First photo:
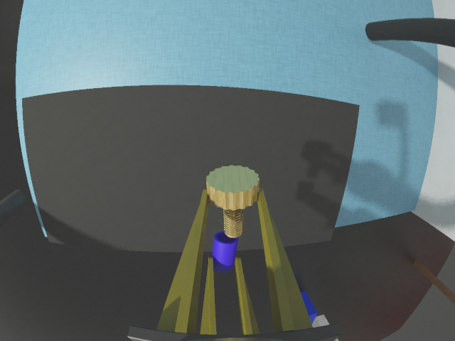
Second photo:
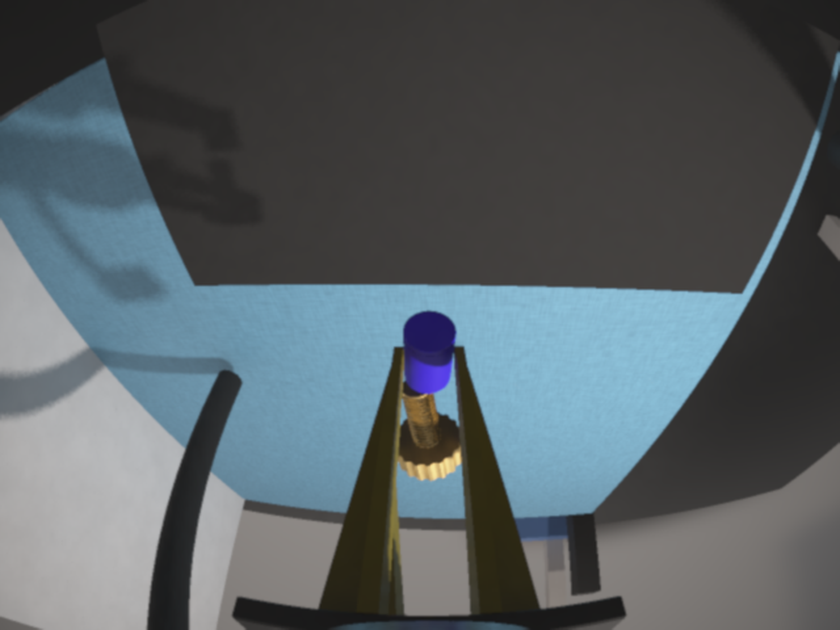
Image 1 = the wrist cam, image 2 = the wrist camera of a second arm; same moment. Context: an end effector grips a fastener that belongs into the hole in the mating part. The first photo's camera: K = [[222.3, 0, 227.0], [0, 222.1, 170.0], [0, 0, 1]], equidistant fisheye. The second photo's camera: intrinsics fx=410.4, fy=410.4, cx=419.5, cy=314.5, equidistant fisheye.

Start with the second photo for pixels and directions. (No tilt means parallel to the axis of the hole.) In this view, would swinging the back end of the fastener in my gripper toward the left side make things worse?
No
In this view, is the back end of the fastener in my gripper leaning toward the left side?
No
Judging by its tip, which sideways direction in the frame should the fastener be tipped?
Right
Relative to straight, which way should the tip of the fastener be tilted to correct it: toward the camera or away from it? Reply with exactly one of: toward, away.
toward
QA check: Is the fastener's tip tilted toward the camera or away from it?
The tip is tilted 14° away from the camera.
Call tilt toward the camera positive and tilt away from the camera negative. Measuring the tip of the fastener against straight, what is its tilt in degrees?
-14°
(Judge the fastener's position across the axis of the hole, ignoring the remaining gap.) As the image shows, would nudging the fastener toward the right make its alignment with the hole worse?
No
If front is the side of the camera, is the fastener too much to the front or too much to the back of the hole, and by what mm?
Too much to the front, 2.6 mm.
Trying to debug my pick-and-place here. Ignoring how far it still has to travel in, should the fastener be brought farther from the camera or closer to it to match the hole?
Farther
